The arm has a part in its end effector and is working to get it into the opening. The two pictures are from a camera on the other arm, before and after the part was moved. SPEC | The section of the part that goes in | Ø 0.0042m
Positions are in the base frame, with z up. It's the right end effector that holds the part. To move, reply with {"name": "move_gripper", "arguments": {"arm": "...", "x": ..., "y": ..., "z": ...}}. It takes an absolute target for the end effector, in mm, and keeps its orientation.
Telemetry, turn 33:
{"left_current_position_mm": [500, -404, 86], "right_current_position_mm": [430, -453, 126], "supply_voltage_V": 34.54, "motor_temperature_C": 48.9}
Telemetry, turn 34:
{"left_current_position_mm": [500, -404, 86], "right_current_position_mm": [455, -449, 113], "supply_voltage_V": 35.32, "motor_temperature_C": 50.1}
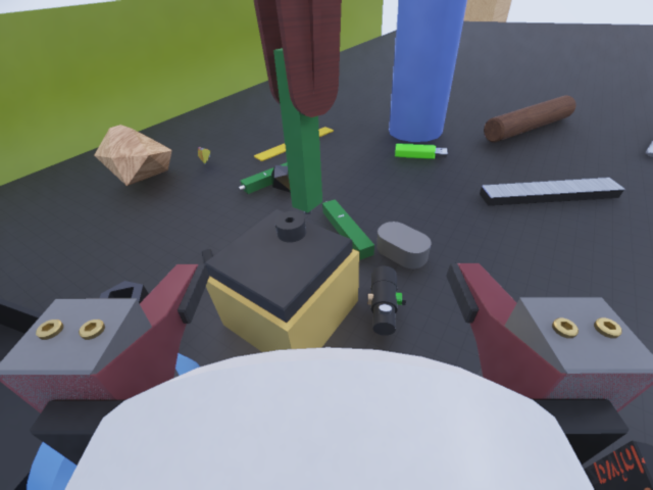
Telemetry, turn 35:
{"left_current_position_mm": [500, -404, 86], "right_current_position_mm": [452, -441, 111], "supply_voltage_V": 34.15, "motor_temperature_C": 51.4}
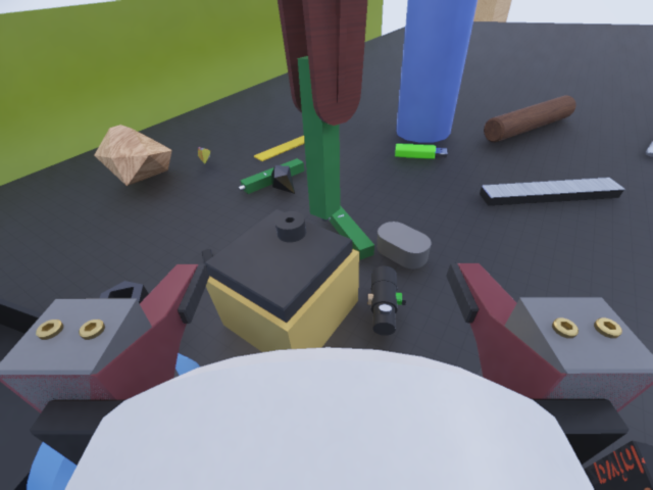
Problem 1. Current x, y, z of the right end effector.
[452, -441, 111]
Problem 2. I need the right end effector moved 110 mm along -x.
{"name": "move_gripper", "arguments": {"arm": "right", "x": 342, "y": -441, "z": 111}}
